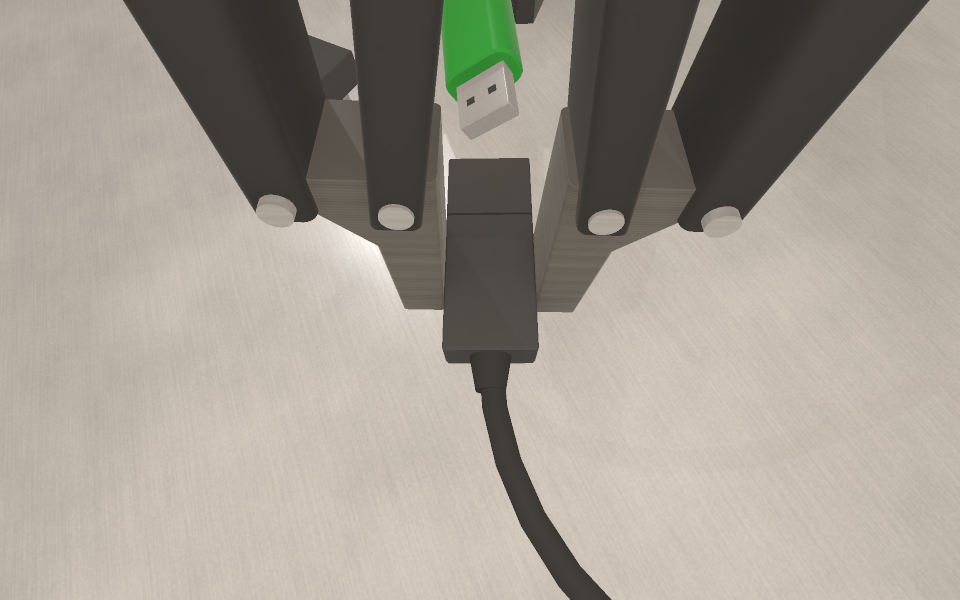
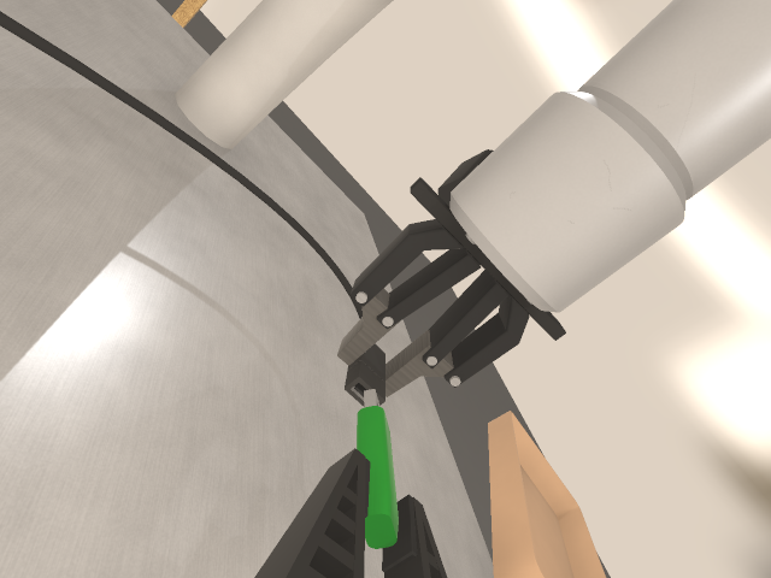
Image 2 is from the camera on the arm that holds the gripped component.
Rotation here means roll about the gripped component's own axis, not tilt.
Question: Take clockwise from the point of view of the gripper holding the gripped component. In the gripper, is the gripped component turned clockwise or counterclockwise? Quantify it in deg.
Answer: 31° clockwise
